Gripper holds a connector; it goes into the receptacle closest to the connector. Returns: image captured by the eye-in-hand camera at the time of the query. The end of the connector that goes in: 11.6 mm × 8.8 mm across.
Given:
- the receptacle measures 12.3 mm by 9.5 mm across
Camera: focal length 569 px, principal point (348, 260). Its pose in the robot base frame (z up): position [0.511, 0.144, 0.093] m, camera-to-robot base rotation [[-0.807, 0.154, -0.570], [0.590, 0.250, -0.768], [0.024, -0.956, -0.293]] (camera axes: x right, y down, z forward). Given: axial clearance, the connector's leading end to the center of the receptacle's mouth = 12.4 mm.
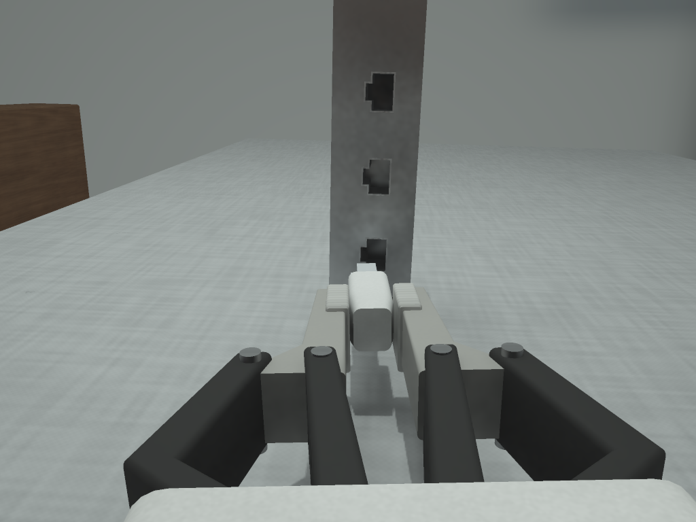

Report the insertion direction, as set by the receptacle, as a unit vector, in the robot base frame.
[-0.66, -0.75, 0.00]
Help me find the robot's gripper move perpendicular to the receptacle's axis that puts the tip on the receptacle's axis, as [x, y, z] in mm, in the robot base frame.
[-2.1, 1.9, 5.3]
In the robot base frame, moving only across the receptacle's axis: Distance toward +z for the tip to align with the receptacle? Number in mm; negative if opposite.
5.3
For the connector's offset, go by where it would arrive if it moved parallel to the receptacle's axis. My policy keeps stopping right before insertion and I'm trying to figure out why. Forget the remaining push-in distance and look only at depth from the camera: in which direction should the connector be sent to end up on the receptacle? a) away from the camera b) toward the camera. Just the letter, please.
b
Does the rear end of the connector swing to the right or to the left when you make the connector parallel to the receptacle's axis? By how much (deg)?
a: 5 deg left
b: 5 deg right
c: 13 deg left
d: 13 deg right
a
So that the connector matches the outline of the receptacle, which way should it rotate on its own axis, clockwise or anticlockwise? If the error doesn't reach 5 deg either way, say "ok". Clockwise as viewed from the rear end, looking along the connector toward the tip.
ok
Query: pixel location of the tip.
(366, 278)
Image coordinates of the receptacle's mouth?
(376, 255)
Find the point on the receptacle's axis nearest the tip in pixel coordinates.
(374, 264)
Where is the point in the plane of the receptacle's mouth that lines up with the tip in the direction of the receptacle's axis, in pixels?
(368, 268)
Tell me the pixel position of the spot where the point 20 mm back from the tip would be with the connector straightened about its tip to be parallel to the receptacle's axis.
(362, 298)
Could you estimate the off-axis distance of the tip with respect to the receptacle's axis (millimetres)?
6.0
